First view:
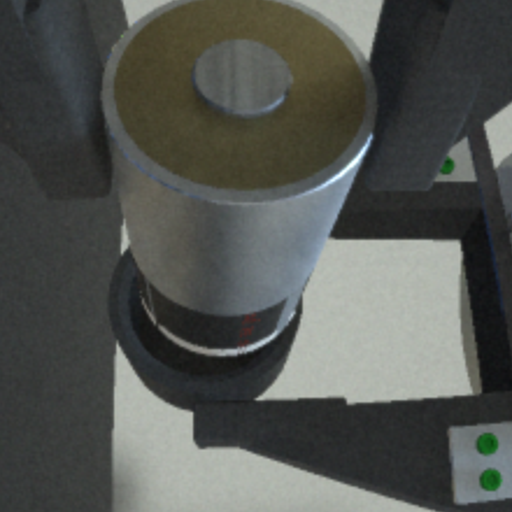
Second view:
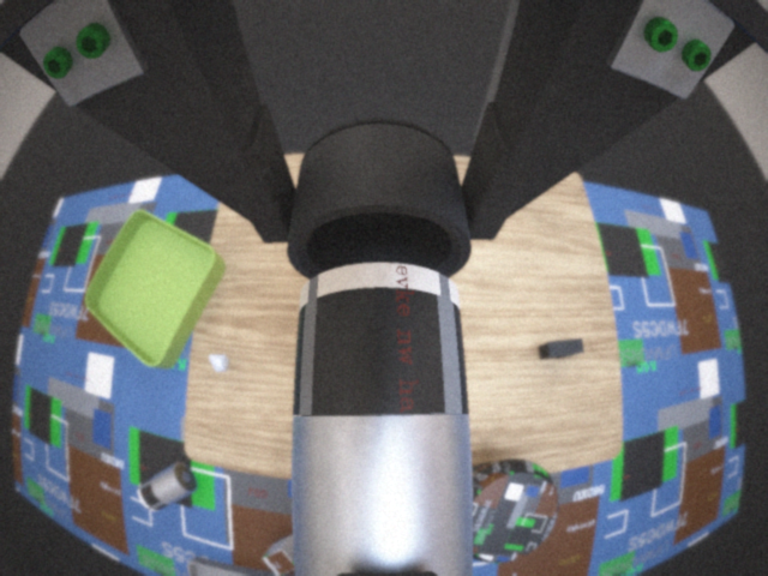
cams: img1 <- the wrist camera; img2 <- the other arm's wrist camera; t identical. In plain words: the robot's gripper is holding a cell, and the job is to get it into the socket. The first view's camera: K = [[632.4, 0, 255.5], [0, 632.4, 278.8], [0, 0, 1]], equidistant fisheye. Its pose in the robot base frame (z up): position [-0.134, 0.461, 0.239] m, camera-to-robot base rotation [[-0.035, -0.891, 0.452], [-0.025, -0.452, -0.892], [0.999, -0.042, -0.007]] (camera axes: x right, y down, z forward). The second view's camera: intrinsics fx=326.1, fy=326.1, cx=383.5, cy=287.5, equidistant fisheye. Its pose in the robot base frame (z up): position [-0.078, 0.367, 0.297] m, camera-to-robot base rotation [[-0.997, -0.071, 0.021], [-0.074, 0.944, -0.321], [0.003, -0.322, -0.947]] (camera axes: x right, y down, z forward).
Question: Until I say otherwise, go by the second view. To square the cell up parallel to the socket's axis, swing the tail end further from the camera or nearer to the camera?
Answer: Further
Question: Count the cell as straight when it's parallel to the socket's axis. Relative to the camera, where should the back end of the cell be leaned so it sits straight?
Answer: Away from the camera
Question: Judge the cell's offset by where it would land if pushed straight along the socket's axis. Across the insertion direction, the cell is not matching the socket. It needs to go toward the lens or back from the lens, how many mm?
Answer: Back from the lens, 4 mm.
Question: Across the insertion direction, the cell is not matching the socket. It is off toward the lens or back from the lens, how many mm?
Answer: Toward the lens, 4 mm.
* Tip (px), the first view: x=220, y=277
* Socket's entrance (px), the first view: x=204, y=296
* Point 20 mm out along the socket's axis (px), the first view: x=201, y=260
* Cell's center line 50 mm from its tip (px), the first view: x=235, y=133
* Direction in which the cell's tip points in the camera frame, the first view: [-0.09, 0.37, 0.92]
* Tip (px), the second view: x=379, y=299
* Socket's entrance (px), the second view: x=379, y=260
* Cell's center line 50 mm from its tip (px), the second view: x=383, y=546
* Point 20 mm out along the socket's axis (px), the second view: x=380, y=344
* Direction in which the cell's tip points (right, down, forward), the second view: [-0.02, -0.91, 0.43]
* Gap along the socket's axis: 11 mm
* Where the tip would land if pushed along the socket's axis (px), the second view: x=378, y=253
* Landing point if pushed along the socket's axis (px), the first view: x=221, y=296
